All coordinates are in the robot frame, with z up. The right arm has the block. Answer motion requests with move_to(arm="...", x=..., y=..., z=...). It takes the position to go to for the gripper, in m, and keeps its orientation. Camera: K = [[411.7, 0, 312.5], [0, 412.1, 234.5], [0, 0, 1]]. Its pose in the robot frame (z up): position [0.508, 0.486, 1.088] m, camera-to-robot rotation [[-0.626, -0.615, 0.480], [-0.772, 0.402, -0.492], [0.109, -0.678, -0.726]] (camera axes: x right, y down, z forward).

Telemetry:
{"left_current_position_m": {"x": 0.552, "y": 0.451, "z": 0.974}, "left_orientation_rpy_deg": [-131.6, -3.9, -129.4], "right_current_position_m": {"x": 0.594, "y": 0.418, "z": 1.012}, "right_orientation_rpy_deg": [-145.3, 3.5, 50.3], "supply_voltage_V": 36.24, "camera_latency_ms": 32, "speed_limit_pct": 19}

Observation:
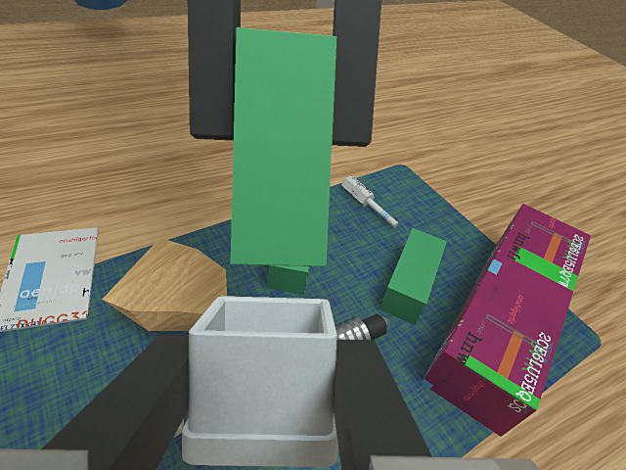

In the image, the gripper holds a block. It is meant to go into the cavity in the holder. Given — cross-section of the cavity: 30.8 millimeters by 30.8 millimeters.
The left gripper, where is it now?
{"x": 0.552, "y": 0.451, "z": 0.974}
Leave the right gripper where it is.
move_to(arm="right", x=0.594, y=0.418, z=1.012)
